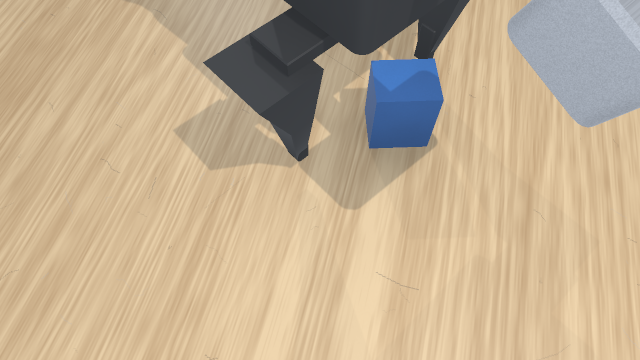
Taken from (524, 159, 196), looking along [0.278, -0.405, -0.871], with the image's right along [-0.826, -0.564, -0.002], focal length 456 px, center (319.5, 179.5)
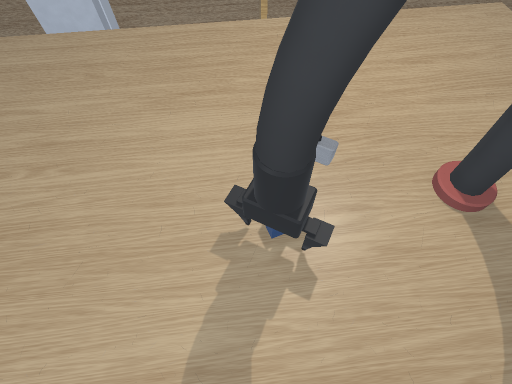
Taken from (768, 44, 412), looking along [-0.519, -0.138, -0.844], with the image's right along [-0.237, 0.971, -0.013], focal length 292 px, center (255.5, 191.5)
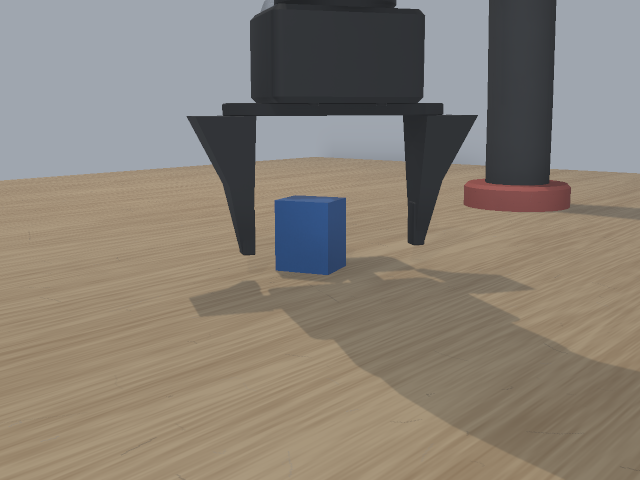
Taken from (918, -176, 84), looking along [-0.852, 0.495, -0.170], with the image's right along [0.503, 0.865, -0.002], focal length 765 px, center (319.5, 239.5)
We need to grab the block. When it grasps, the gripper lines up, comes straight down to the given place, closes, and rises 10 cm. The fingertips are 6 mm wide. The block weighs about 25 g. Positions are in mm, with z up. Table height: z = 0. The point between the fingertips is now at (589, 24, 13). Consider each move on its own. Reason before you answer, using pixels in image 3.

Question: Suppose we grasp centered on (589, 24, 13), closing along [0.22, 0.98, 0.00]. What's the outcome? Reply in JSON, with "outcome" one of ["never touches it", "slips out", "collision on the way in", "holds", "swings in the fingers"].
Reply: Open fingertips: (254, 253) and (410, 244)
Their height above the table: 13 mm
Way in: clear.
The fingers overlap it by 24 mm from their tips.
They meet a corner or a slope.
That's too steep for friction to hold.
Answer: {"outcome": "slips out"}

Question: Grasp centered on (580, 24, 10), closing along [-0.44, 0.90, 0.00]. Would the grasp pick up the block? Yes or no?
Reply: Open fingertips: (277, 265) and (366, 240)
Their height above the table: 10 mm
Way in: clear.
The fingers overlap it by 27 mm from their tips.
Width at the pads: 25 mm
Once gripped, the pads press on it head-on.
Weight: about 25 g
Center of mass: (310, 233), 11 mm horizontally from the middle of where it's gripped
The pads can hold that.
Answer: Yes
